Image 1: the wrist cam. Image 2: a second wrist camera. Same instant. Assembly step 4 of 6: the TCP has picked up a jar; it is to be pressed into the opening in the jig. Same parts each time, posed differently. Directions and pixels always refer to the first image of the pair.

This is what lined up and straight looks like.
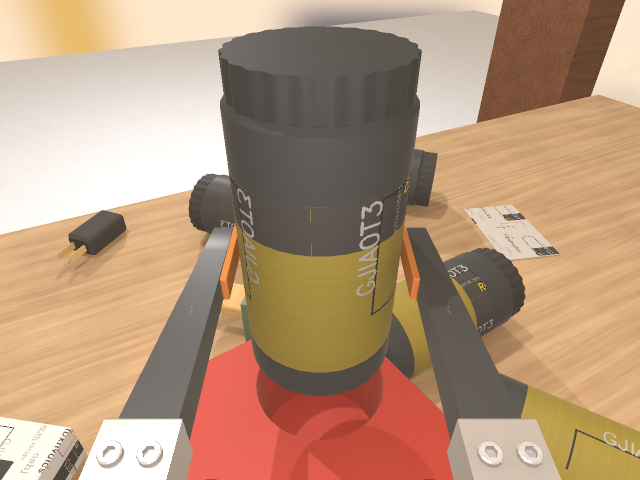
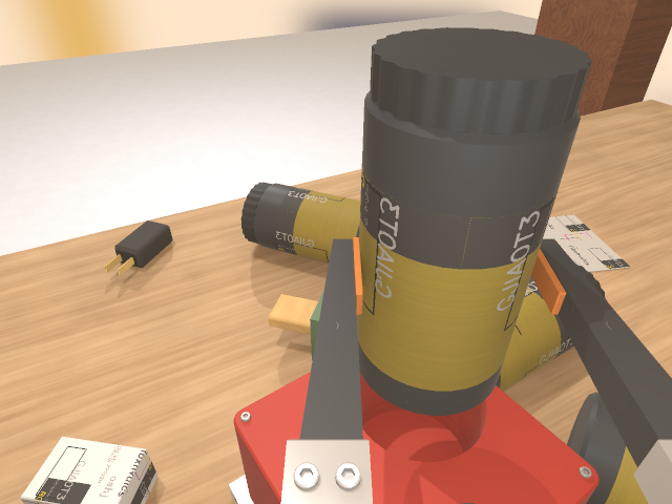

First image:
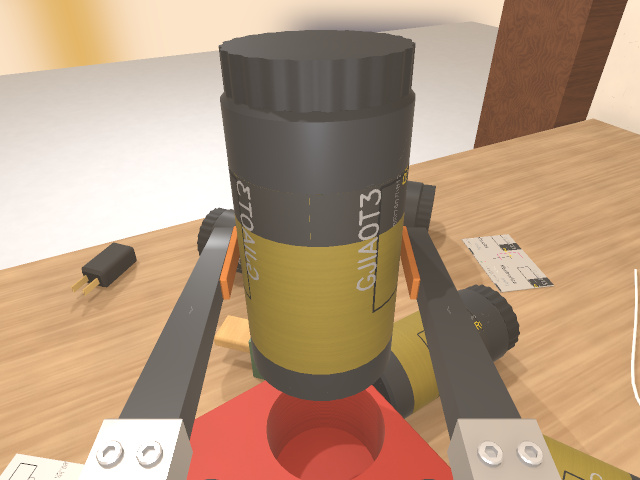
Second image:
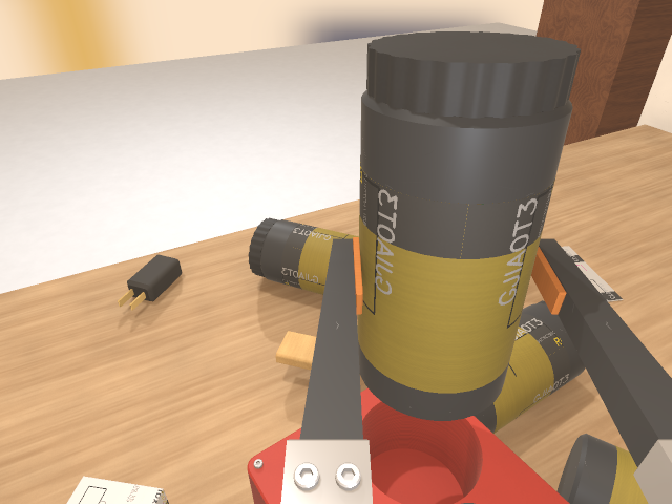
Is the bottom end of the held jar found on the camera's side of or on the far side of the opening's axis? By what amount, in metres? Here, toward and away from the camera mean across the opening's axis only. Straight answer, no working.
0.0015 m to the camera's side
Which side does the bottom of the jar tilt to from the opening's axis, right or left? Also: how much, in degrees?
1 degree right
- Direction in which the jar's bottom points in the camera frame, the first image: [0.01, 0.85, 0.53]
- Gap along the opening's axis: 0.0587 m

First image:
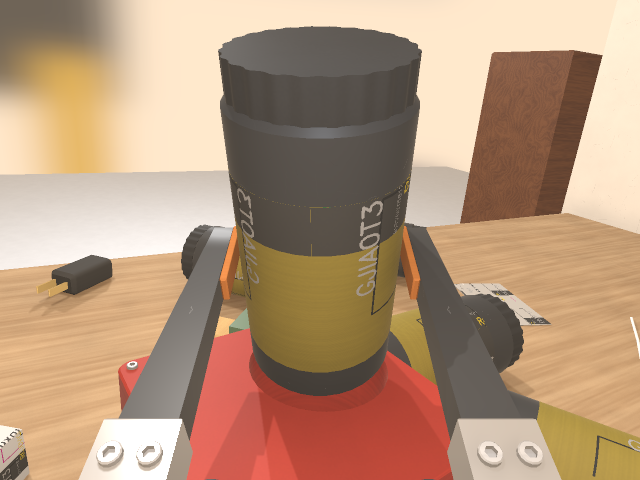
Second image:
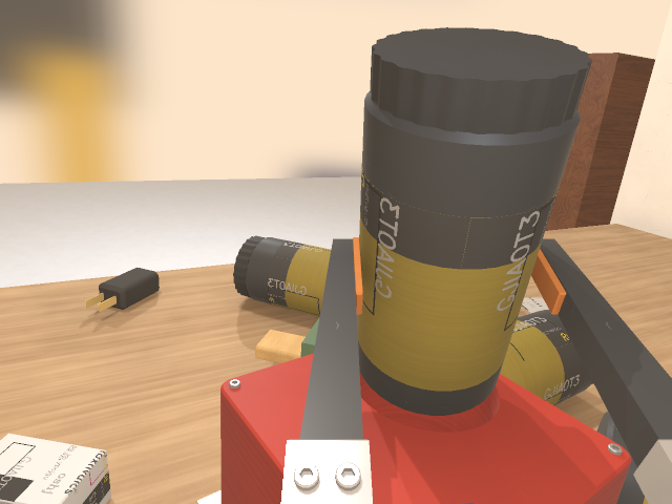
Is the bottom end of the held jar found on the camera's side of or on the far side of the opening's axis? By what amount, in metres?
0.0041 m to the far side
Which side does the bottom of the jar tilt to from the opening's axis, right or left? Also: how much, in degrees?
3 degrees right
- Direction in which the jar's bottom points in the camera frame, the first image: [0.00, 0.80, 0.59]
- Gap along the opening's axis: 0.0090 m
